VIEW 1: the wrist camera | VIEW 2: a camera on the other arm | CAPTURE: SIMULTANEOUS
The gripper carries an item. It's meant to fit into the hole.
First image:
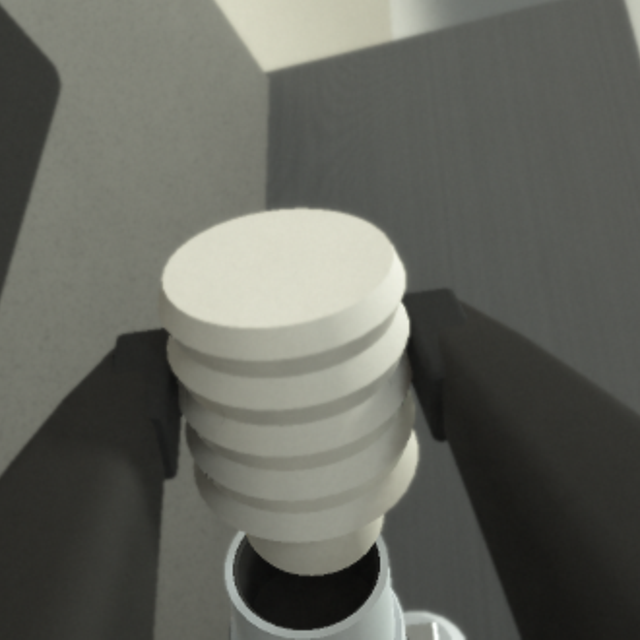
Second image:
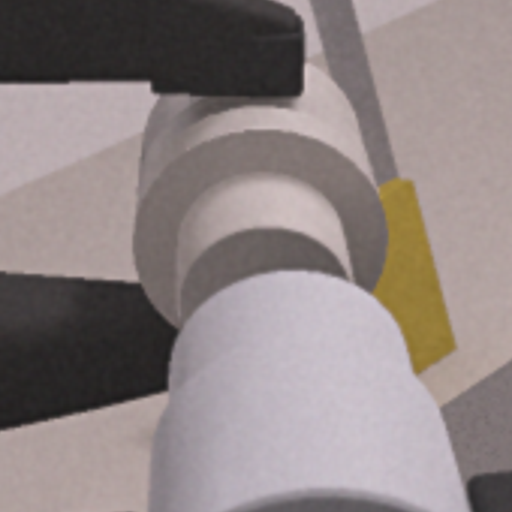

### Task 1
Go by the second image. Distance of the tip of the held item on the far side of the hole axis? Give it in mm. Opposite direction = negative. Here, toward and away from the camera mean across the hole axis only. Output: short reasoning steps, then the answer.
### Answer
The second image: tip at [265, 302], hole at [288, 374]
The first image: tip at [313, 517], hole at [305, 561]
Let g be the gap along the axis, d the offset away from the second image's camera, and s the offset to the right in the second image
s ≈ -1.6 mm
In the second image it looks 8.0 mm out along the axis: 0.58 g - 0.82 d - 0.01 s = 8.0
In the first image it looks 5.3 mm out along the axis: 0.65 g + 0.12 d + 0.75 s = 5.3
Solving: g = 10.4 mm, d = -2.4 mm
Answer: -2.4
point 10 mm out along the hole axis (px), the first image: [297, 511]
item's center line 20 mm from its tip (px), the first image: [297, 404]
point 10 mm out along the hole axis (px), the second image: [282, 321]
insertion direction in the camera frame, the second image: [0.03, 0.50, -0.86]
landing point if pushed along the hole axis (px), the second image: [271, 356]
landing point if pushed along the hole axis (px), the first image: [321, 570]
